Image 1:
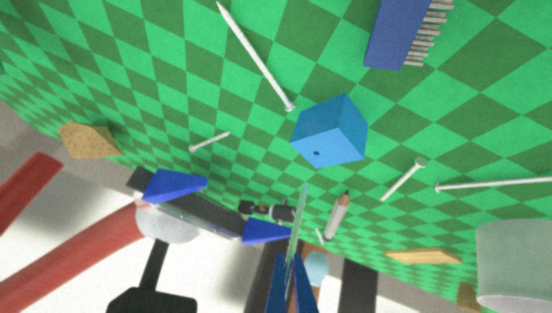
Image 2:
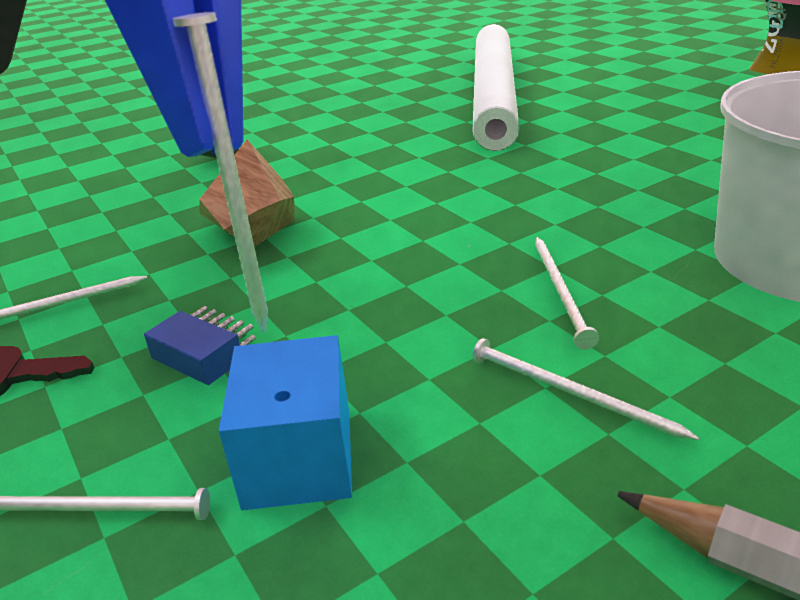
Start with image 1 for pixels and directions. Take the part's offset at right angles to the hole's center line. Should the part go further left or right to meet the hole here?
right

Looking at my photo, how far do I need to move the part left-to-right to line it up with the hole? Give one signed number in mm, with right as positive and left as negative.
+1.4 mm

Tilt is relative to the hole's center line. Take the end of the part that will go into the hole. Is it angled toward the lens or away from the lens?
Away from the lens

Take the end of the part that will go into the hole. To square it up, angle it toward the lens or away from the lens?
Toward the lens

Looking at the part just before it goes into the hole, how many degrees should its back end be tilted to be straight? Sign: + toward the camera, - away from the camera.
-5°

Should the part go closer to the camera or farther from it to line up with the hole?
Closer

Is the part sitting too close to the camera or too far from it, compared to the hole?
Too far

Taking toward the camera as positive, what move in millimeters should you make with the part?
0.6 mm

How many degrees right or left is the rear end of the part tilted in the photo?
3° right.
